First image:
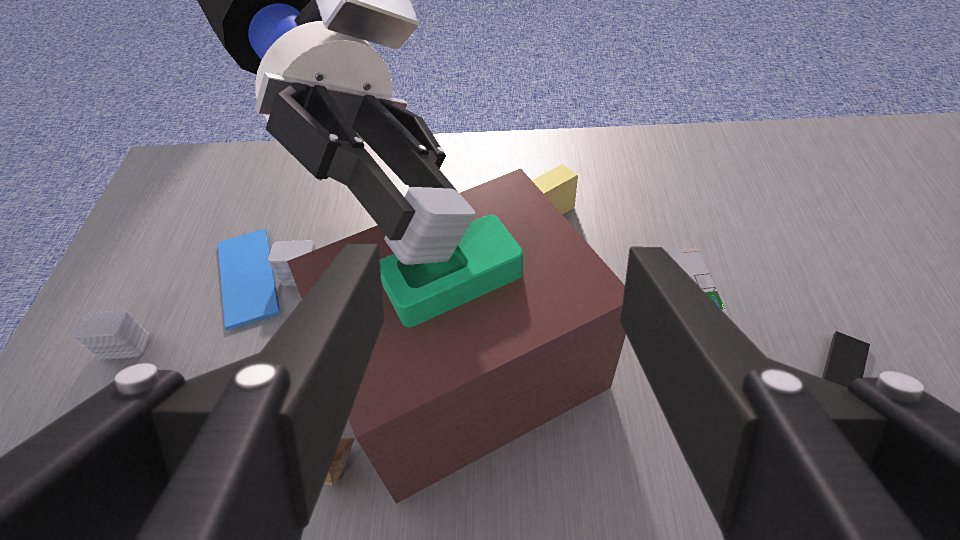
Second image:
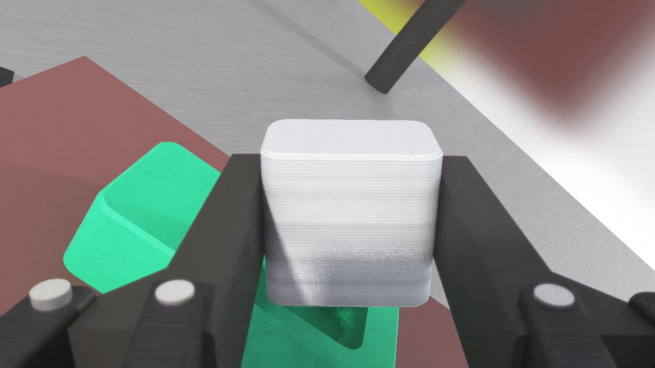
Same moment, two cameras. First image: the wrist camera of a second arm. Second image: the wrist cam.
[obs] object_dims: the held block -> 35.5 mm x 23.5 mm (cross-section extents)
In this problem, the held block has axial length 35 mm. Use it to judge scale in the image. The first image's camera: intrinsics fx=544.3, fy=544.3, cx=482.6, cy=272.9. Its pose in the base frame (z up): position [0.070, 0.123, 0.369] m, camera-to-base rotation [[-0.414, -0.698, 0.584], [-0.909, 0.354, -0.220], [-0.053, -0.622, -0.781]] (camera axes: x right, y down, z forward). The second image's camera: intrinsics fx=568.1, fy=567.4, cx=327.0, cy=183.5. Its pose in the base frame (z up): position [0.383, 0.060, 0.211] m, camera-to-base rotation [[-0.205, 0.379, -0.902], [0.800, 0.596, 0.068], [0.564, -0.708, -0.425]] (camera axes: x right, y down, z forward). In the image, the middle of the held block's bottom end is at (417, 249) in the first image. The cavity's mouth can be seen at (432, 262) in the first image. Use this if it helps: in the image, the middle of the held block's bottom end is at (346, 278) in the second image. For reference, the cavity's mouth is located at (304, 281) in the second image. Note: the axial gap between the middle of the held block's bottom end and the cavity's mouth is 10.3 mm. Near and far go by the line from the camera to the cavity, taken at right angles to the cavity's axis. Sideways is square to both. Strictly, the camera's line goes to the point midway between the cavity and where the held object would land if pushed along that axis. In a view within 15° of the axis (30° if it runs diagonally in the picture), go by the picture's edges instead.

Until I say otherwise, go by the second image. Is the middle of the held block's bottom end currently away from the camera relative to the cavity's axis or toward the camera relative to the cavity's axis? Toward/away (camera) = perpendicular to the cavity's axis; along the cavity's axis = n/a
Toward

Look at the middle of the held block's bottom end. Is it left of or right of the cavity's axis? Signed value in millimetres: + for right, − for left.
+7

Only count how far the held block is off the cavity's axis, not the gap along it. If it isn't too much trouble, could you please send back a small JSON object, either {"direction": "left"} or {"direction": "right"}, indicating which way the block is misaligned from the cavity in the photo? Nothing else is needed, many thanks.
{"direction": "right"}

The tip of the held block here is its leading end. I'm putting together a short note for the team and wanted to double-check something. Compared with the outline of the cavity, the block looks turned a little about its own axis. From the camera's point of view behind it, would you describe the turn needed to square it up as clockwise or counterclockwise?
Clockwise

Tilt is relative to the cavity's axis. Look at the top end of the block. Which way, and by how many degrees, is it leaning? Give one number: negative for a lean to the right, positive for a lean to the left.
+33.6°

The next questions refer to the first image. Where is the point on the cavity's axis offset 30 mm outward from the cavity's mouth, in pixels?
(425, 226)

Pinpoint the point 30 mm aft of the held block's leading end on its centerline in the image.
(439, 207)

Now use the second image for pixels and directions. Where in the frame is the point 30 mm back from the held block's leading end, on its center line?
(349, 156)

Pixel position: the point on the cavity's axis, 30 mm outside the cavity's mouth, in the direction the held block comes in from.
(379, 195)

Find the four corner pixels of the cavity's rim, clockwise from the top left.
(256, 215), (370, 293), (360, 357), (225, 267)

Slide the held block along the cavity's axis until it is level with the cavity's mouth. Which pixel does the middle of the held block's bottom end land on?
(321, 306)

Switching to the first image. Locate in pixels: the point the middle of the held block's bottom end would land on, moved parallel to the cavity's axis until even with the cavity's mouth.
(419, 261)
